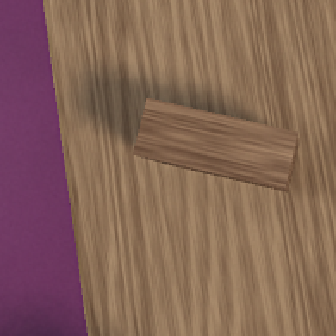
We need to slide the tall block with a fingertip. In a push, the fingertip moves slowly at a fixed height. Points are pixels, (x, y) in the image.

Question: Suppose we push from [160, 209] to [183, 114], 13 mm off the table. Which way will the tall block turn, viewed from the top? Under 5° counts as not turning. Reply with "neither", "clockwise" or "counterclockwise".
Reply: clockwise

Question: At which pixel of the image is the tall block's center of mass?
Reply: [224, 149]

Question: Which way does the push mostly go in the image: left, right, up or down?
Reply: up
